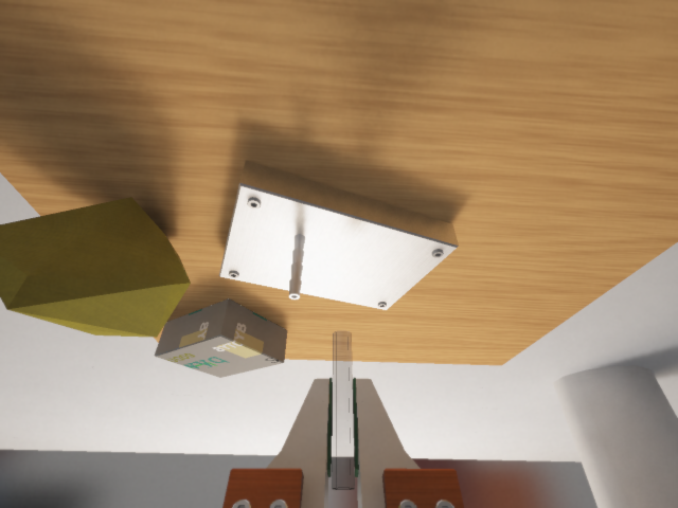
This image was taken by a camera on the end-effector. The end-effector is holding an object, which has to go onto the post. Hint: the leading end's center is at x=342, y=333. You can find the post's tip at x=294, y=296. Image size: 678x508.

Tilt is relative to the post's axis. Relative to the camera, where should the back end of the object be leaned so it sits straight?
Toward the camera

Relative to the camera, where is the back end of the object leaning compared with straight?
Away from the camera

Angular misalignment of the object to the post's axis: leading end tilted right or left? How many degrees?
Left, 0.8°

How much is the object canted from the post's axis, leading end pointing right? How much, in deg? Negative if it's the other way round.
-0.8

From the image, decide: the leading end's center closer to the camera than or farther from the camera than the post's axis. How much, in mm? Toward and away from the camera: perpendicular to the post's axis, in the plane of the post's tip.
Farther, 23.9 mm

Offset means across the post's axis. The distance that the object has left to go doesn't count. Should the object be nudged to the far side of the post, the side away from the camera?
No
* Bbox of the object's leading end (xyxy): [332, 330, 351, 335]
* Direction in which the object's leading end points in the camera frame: [0.00, -0.87, 0.50]

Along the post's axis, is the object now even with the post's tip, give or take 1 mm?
Yes
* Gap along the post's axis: 1.0 mm
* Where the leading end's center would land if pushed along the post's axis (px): x=342, y=330
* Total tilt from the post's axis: 6.9°
